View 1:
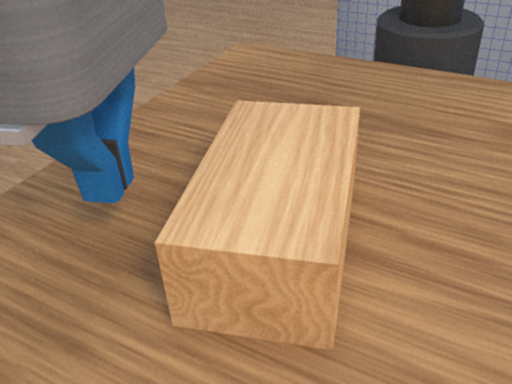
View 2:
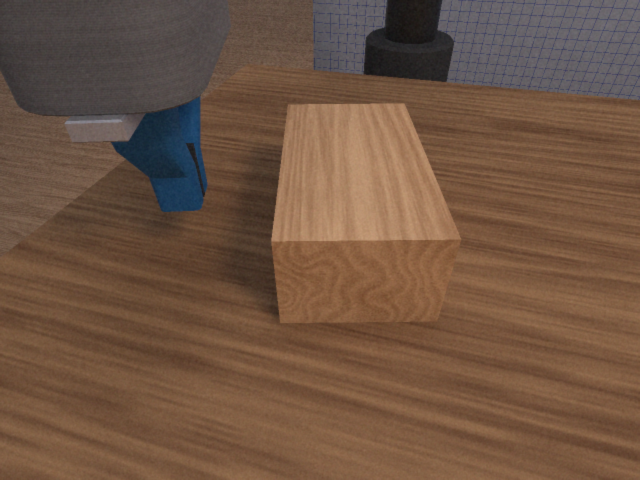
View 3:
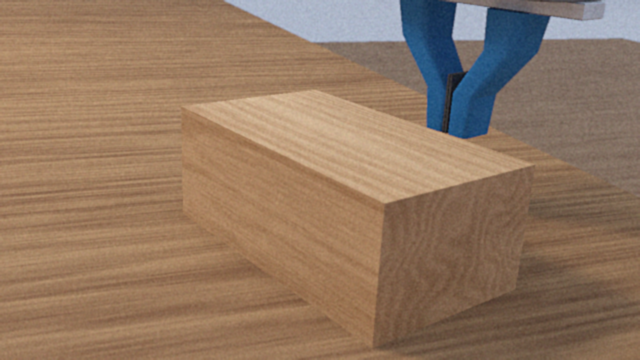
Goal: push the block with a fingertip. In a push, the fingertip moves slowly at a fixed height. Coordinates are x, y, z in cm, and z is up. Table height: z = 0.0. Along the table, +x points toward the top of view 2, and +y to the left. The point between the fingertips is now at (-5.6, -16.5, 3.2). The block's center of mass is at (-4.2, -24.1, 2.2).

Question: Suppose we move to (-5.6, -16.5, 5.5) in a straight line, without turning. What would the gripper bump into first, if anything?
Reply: Nothing
